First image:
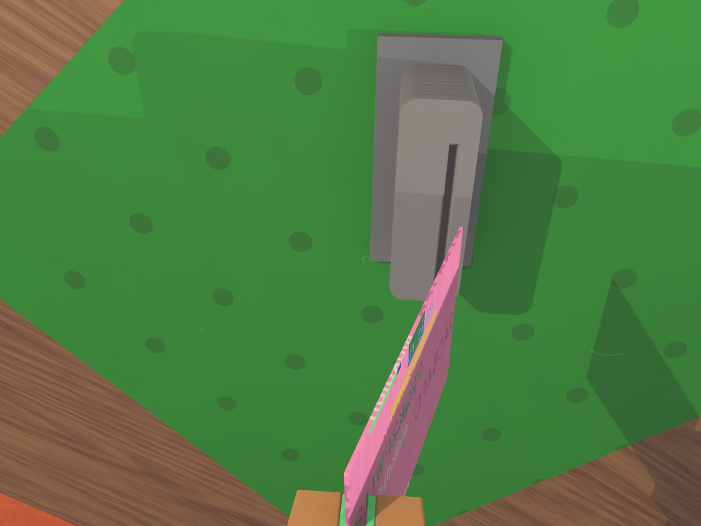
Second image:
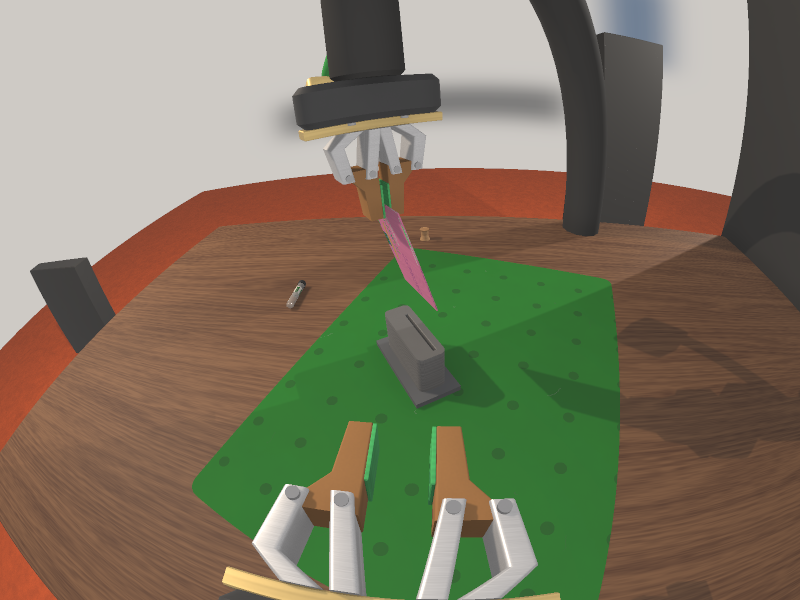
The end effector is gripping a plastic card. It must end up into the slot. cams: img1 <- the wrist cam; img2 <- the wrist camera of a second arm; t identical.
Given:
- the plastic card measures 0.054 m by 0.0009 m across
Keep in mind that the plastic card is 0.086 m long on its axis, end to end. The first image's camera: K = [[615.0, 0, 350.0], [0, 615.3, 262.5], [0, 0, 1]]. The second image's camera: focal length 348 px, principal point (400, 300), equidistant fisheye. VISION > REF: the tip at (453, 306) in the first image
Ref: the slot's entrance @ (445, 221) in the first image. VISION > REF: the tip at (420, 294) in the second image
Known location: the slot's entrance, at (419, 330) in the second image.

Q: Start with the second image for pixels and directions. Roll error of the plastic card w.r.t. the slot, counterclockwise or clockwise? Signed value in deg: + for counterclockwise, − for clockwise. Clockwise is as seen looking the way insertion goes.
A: 1
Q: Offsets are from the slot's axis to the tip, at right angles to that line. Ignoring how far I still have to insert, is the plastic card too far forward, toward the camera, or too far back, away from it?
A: It's too far forward.
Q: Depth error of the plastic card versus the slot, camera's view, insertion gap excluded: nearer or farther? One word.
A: nearer
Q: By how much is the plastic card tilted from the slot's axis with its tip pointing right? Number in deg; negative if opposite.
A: 15
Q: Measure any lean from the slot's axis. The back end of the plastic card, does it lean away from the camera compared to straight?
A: No
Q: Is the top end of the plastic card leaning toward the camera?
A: Yes
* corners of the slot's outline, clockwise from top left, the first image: (449, 145), (458, 145), (441, 287), (434, 286)
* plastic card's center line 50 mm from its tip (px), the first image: (404, 429)
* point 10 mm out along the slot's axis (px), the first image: (446, 236)
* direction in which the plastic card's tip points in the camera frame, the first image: [0.36, -0.51, 0.78]
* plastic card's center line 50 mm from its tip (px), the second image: (399, 244)
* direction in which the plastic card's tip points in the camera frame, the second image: [0.34, 0.70, 0.63]
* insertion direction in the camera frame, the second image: [0.09, 0.82, 0.57]
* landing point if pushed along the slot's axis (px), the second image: (422, 333)
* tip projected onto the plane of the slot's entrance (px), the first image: (445, 234)
